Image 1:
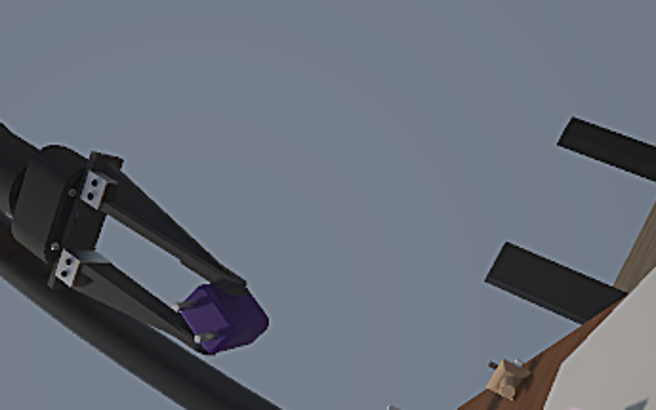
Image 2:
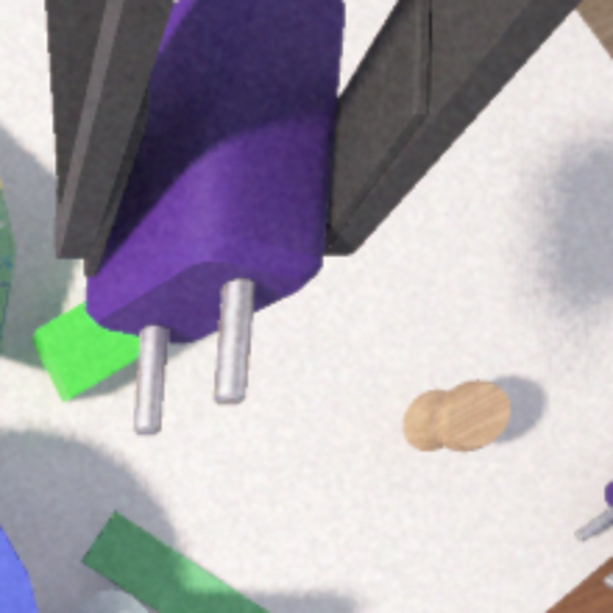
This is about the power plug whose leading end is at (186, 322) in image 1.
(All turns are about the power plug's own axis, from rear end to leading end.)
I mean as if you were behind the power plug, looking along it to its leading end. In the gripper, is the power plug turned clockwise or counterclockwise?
Counterclockwise
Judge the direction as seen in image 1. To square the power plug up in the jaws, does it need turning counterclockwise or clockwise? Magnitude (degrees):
23.3 degrees counterclockwise
